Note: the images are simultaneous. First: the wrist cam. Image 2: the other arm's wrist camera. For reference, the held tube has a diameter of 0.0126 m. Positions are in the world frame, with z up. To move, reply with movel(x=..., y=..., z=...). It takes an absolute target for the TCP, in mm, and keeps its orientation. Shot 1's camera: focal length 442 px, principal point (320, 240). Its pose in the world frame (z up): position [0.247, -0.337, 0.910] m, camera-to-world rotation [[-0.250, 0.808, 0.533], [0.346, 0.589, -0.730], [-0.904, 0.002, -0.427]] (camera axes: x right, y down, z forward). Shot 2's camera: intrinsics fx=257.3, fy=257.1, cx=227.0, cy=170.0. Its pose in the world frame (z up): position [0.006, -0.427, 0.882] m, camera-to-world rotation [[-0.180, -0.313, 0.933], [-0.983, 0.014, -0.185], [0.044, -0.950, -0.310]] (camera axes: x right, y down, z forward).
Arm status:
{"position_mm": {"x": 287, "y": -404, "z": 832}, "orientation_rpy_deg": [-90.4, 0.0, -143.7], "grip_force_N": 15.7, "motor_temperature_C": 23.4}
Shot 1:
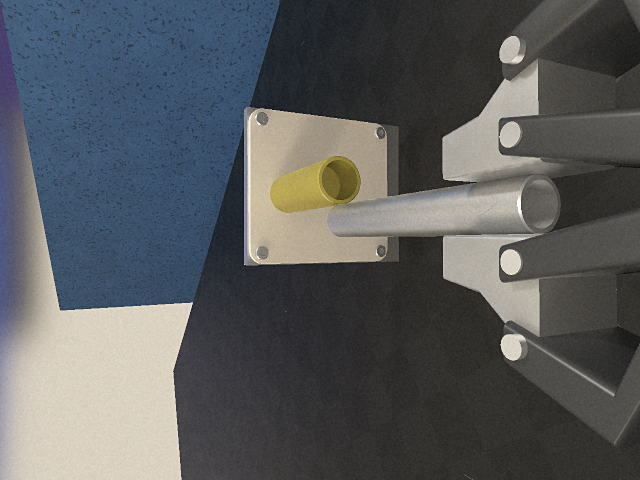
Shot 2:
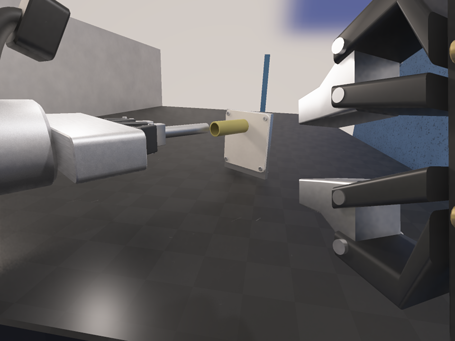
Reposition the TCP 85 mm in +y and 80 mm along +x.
movel(x=367, y=-319, z=832)
